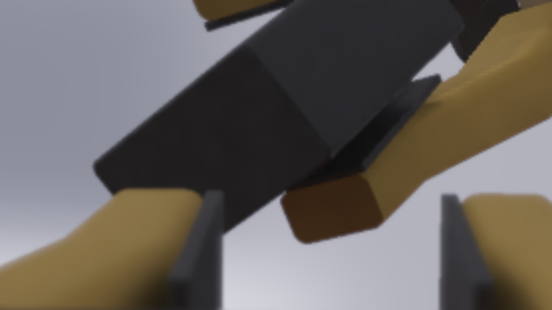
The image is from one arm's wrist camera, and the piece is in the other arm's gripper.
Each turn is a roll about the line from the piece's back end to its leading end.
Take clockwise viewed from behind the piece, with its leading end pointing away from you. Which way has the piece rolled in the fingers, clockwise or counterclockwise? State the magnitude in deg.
19 degrees clockwise

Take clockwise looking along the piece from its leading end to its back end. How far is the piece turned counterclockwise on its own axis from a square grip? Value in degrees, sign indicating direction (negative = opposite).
+19

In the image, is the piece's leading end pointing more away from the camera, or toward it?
toward
